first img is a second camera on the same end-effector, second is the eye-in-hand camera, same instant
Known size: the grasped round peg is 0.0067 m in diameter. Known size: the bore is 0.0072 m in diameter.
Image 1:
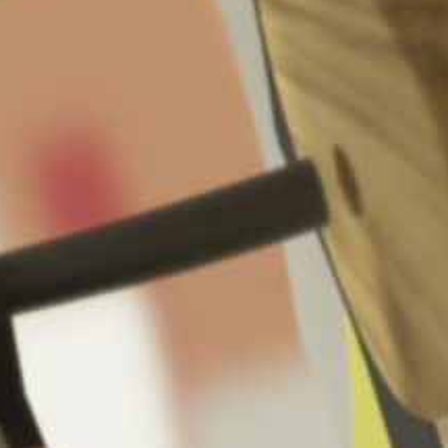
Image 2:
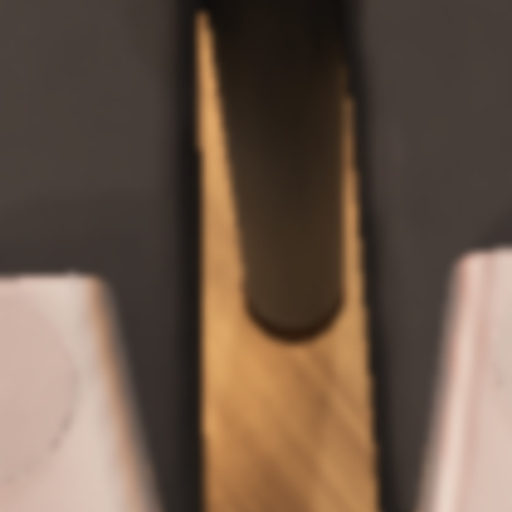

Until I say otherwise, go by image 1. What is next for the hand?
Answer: It's lined up and straight, so slide it straight in.
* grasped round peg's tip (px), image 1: (318, 191)
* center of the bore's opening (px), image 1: (347, 180)
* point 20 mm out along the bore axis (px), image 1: (150, 252)
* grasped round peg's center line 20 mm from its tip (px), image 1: (119, 255)
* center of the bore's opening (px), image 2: (294, 284)
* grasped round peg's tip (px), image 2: (294, 270)
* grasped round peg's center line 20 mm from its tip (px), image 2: (285, 154)
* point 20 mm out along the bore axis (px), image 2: (292, 188)
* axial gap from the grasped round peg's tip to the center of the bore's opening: 3.0 mm
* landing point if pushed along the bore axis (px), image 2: (294, 283)
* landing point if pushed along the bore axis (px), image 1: (347, 180)
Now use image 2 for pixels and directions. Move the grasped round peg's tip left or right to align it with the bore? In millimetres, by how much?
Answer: 0.0 mm
